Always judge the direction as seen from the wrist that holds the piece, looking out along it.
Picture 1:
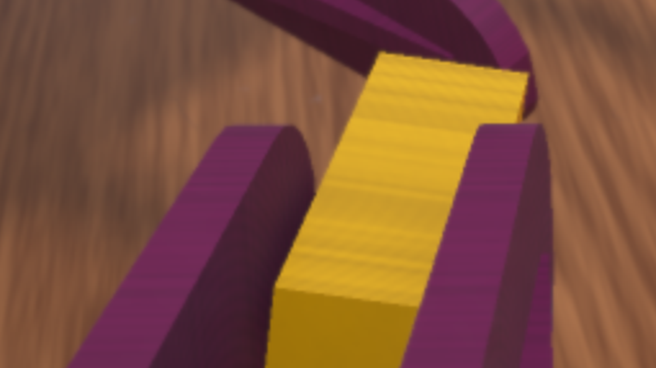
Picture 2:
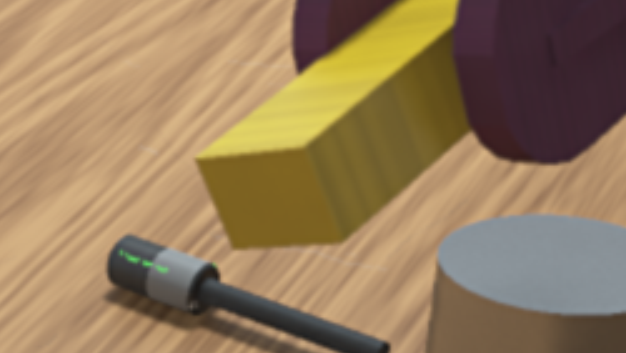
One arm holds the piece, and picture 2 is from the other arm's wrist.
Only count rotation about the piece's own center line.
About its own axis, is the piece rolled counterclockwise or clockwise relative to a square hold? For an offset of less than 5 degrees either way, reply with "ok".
clockwise

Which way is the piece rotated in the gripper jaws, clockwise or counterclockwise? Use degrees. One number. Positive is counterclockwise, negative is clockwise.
-9
